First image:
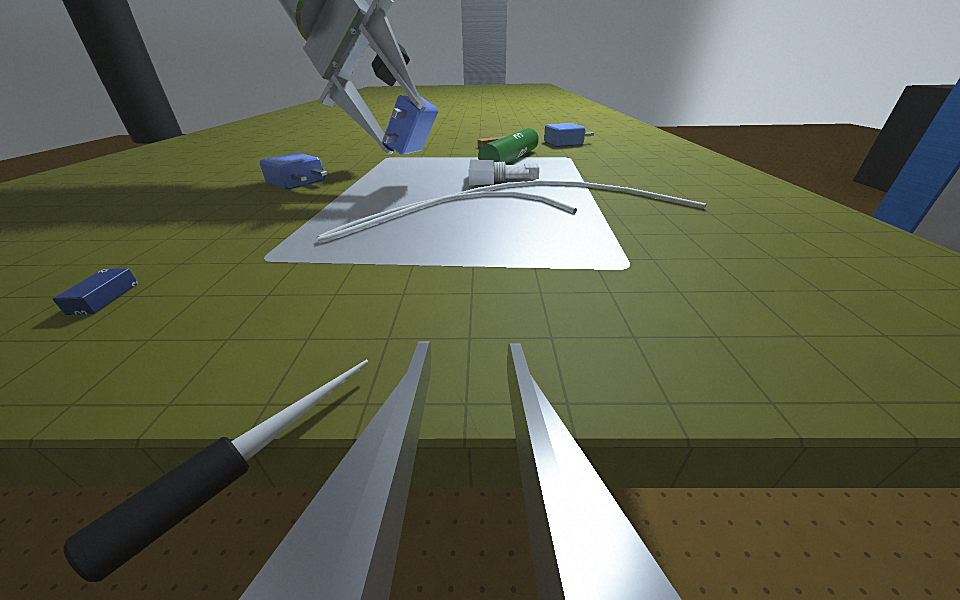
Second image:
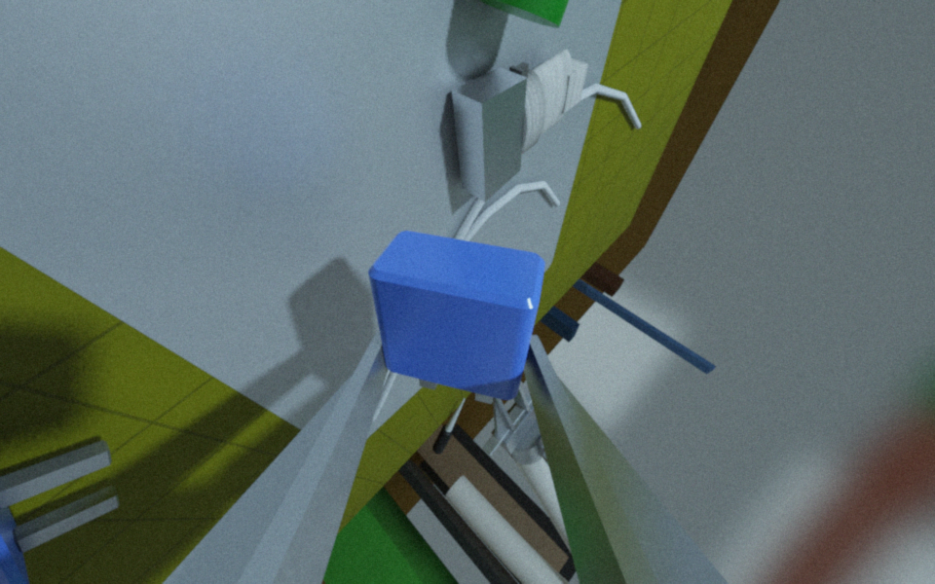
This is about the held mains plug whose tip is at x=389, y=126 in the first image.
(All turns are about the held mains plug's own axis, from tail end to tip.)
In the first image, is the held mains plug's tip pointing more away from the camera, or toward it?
toward

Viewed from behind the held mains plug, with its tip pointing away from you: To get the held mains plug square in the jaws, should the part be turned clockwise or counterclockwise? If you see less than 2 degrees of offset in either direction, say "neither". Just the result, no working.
counterclockwise

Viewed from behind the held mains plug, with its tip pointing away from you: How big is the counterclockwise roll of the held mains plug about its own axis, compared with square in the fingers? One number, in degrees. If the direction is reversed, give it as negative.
-15

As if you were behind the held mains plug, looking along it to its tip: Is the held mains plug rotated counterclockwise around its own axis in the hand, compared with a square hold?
no

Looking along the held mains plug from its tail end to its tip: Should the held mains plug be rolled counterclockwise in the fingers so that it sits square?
yes
